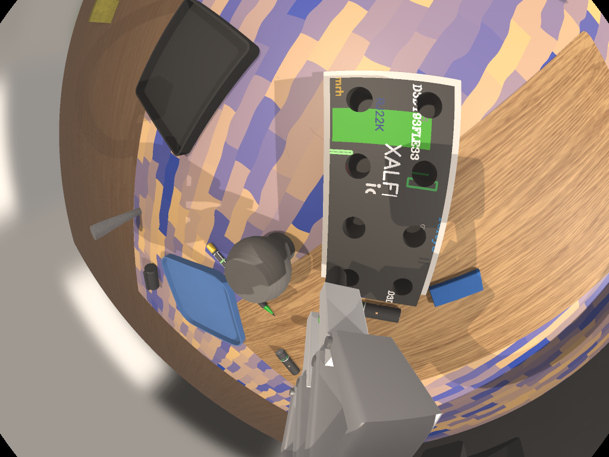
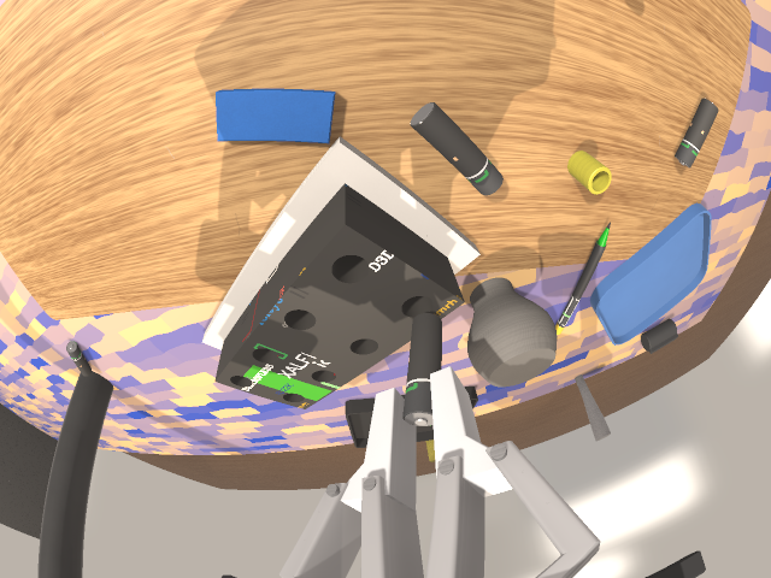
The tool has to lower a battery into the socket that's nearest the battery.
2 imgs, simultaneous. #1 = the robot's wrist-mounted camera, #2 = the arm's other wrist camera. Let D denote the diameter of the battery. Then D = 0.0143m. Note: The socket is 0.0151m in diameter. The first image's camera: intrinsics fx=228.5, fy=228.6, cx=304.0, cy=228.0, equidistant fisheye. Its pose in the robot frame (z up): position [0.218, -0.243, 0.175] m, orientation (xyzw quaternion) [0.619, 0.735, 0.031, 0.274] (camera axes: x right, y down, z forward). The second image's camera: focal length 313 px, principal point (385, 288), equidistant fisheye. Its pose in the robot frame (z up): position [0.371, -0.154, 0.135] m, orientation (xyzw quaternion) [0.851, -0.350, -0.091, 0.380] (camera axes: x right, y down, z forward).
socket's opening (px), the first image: (348, 277)
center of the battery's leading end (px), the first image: (336, 275)
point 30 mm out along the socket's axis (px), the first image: (338, 305)
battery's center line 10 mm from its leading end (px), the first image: (335, 283)
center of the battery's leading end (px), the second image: (427, 322)
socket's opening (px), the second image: (417, 307)
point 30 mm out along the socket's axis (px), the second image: (430, 362)
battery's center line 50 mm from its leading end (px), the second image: (421, 419)
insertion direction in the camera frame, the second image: [-0.11, -0.71, 0.69]
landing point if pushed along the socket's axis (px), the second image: (425, 316)
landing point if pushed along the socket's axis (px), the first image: (337, 272)
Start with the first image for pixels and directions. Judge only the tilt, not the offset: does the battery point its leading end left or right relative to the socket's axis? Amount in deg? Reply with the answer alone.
left, 10°
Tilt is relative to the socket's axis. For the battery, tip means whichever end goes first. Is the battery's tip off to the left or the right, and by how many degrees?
The left, 10°
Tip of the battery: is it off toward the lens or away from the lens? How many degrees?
Away from the lens, 10°
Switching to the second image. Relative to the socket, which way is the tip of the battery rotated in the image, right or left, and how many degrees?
Right, 13 degrees
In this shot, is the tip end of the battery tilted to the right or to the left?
It's tilted to the right.
